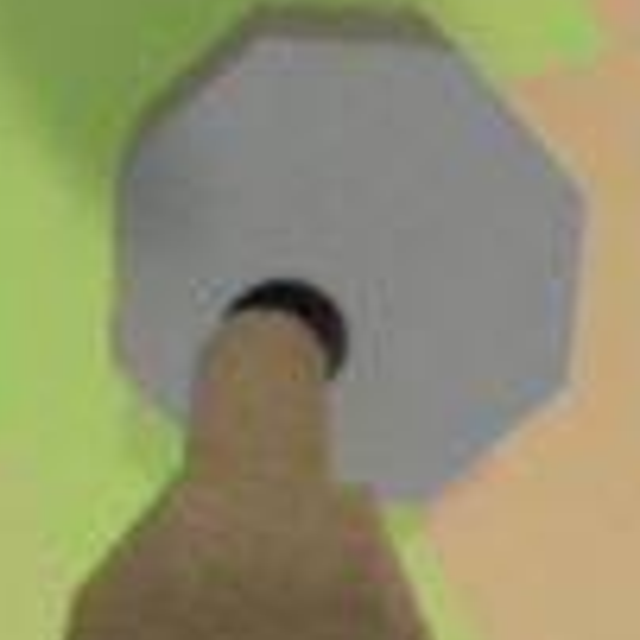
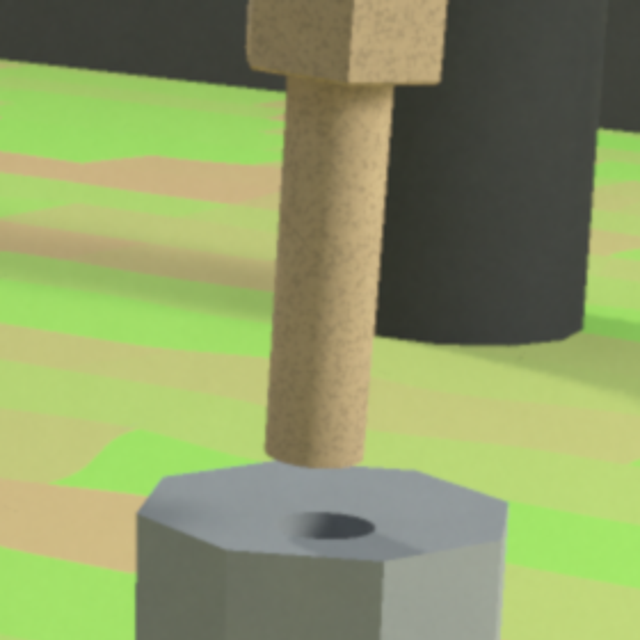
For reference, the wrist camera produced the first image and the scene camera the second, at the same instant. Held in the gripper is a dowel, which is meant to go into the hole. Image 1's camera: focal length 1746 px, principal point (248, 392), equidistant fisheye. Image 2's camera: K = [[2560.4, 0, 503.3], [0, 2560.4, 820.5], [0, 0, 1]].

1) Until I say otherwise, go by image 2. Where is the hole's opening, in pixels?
(324, 525)
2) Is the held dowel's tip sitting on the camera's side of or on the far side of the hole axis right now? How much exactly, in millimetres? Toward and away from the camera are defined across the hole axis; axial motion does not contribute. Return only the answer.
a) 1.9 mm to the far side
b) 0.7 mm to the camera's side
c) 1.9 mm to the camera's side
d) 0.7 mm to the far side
c
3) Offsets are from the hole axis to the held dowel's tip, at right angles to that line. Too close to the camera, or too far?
Too close.
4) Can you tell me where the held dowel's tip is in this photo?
(314, 453)
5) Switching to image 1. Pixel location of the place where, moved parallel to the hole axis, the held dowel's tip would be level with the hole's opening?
(259, 344)
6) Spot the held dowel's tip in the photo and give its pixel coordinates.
(260, 372)
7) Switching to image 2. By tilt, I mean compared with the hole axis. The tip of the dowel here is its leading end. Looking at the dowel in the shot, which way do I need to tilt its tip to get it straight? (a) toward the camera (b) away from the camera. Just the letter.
a
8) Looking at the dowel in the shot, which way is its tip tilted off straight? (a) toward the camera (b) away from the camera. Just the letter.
b
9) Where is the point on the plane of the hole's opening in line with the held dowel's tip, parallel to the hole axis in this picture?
(311, 528)
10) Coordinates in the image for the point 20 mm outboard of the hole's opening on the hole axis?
(329, 383)
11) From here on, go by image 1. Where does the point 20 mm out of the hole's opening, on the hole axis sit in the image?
(287, 397)
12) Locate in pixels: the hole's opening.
(283, 342)
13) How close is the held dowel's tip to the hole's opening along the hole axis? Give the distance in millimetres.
10.7 mm
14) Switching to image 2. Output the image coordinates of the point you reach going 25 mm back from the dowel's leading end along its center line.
(326, 273)
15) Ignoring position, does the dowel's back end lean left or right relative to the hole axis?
Right
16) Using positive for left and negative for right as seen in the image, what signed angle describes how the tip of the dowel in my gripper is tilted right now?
2°
